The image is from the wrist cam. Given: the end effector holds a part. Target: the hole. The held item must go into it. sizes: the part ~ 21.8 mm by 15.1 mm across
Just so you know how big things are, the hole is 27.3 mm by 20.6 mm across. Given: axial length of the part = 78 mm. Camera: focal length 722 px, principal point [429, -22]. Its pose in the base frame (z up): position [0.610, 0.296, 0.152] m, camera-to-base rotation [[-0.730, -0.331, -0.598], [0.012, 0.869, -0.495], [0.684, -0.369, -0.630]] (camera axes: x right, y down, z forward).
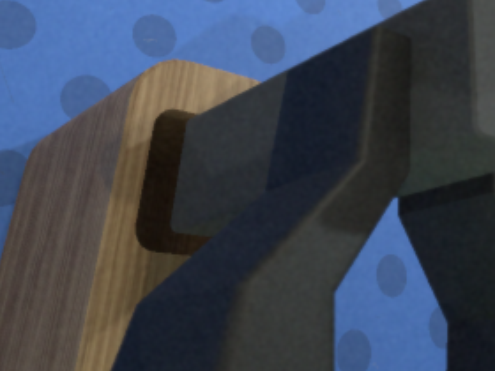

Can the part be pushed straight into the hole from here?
Yes. It's lined up and straight, so guide it straight in.

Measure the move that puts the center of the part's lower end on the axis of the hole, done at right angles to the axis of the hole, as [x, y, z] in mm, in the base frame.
[2.0, 0.3, 0.0]

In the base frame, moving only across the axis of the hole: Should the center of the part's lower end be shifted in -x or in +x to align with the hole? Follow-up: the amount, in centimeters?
+x, 0.20 cm

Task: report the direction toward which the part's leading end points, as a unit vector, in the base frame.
[0.00, 0.00, -1.00]

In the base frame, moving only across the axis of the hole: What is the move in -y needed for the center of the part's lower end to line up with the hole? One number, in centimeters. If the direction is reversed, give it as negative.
-0.03

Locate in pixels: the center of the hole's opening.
[195, 182]

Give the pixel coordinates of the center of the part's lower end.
[213, 178]

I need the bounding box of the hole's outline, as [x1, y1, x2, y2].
[130, 104, 248, 260]

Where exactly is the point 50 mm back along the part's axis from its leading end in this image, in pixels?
[375, 116]

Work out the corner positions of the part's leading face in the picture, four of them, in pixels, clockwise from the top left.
[188, 120], [251, 134], [239, 238], [170, 229]

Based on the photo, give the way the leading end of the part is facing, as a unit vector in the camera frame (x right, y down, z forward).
[-0.68, 0.37, 0.63]

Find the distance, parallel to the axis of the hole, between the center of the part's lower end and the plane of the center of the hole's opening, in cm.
0.36 cm

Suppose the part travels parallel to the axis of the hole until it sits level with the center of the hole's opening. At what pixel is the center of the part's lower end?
[204, 182]

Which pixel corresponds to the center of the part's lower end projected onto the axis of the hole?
[203, 178]
